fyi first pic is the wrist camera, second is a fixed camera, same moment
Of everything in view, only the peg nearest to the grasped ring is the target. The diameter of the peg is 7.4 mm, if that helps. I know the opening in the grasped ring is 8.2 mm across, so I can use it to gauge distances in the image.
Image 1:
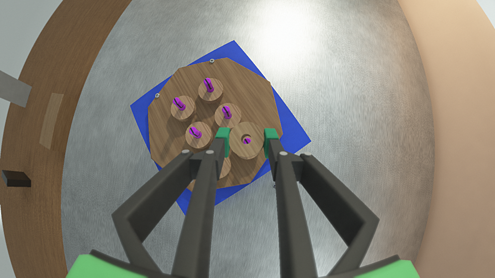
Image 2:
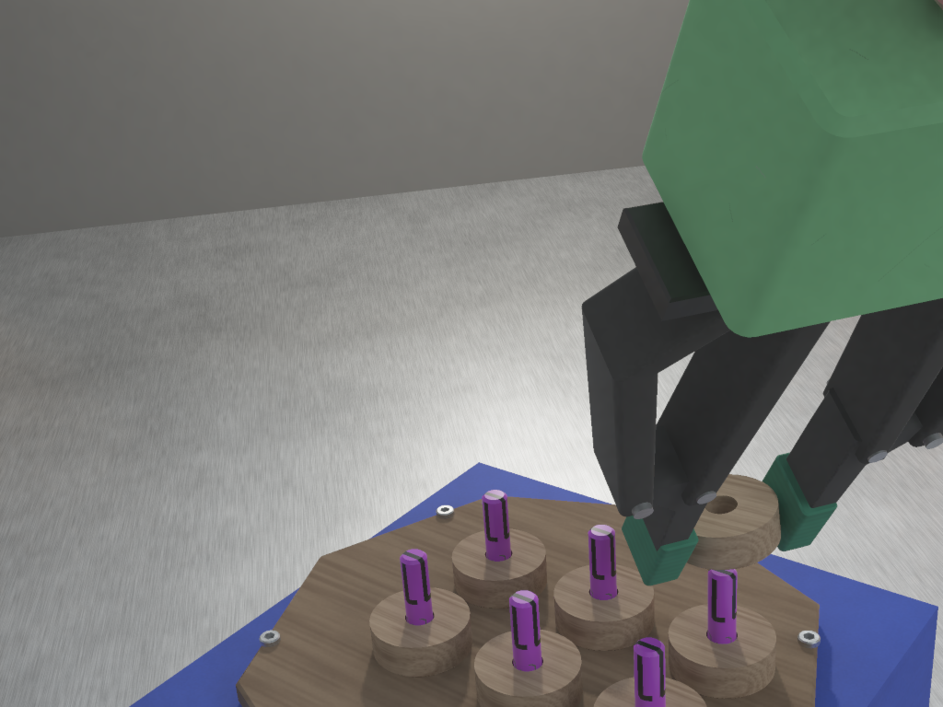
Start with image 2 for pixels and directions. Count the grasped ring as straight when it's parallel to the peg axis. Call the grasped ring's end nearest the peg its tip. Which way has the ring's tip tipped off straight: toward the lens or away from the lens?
Away from the lens, by 3°.

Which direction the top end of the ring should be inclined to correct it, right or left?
It should be inclined to the right.

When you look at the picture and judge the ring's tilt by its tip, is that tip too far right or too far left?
The tip is too far right.
